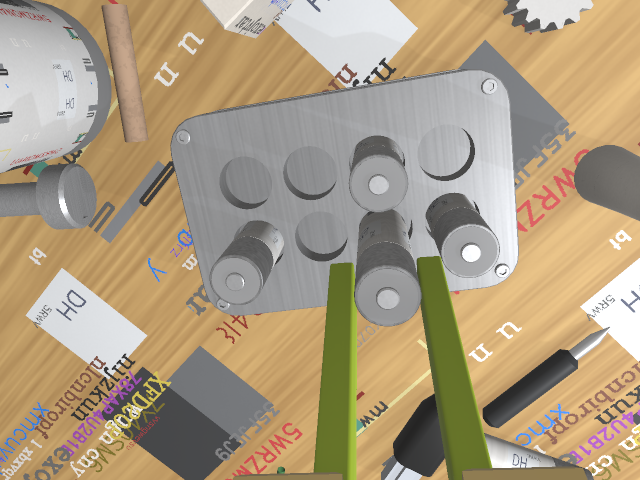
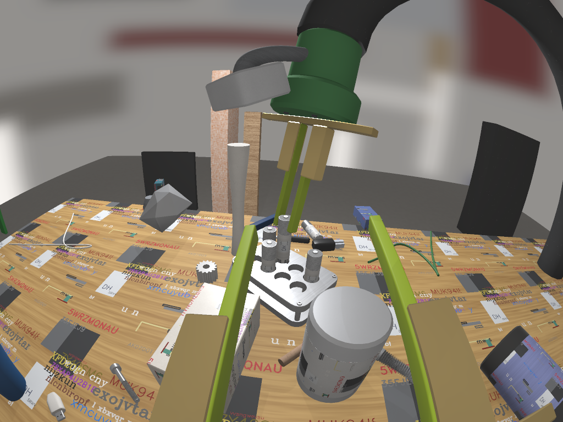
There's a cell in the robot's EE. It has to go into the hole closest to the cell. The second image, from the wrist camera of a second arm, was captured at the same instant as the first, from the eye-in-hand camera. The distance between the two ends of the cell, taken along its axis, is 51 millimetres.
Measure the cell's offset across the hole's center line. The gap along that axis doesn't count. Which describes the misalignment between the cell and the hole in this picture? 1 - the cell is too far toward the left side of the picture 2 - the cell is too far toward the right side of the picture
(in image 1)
1
